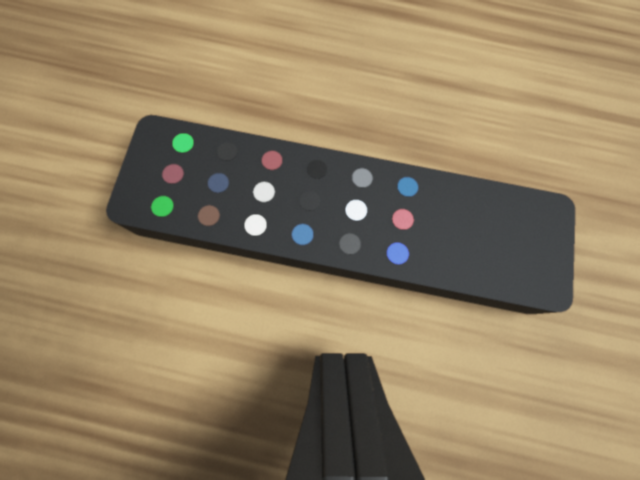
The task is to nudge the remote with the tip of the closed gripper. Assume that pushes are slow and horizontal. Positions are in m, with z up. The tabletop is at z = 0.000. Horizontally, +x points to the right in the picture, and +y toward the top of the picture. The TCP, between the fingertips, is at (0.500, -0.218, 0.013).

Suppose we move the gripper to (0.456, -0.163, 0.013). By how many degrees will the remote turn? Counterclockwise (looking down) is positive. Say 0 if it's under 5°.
-12

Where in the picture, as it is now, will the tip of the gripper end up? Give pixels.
(214, 208)

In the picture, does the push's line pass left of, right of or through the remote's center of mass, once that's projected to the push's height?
Left of it

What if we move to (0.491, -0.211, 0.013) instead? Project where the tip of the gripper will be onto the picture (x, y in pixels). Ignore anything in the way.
(314, 352)

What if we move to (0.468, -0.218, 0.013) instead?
(241, 377)
